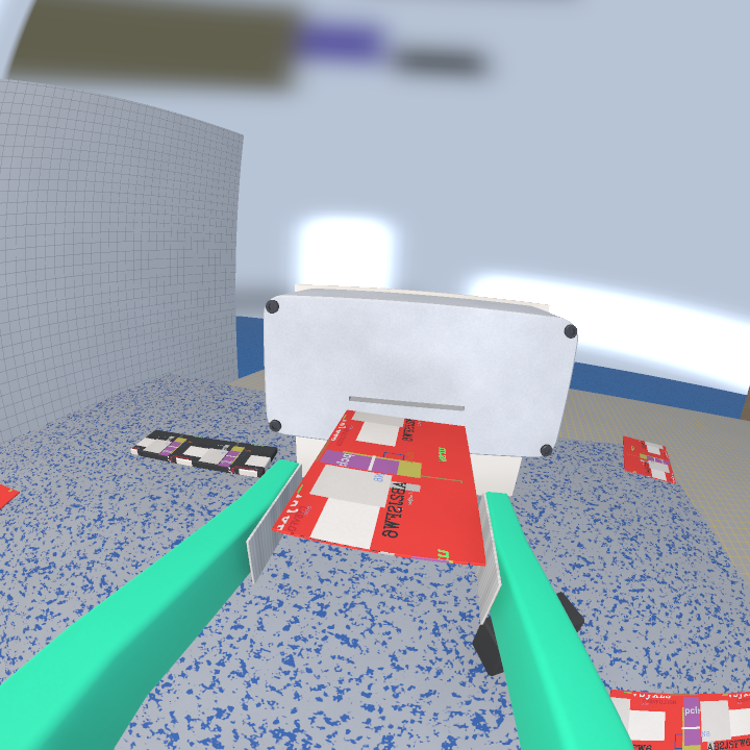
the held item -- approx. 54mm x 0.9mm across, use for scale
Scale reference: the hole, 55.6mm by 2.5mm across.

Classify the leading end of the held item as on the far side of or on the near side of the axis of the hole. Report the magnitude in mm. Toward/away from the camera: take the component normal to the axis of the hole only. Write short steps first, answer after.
Leading end at [405, 419], hole at [406, 403]
Gap along the axis ≈ 11.4 mm
Pushed straight in, it lands at [406, 409]
Its miss has a component of 5.8 px to the far side
Scale that way ≈ 1.95 px/mm
Offset = 5.8 / 1.95 = 3.0 mm
Answer: 3.0 mm to the far side
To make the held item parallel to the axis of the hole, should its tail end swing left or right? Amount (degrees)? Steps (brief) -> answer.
Leading end at [405, 419]
50 mm back along its center line: [393, 477]
If it were straight, that would be at [398, 479]
The difference has a component of 5.4 px left
At about 3.07 px/mm, that's 5.4 / 3.07 = 1.8 mm
Its tail end leans asin(1.8 / 50) = 2° that way, so its leading end points right
Answer: 2 deg right
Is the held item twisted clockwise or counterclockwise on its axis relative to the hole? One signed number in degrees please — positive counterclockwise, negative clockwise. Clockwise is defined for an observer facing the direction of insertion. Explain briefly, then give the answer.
Across its leading end, its midline runs from [349, 410] to [461, 426]
Matched to the hole, that would run from [349, 412] to [462, 424]
So it's rolled about 2° clockwise
Answer: -2
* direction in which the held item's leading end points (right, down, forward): [0.15, -0.26, 0.95]
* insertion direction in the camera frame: [0.12, -0.28, 0.95]
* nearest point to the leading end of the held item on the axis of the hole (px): [405, 412]
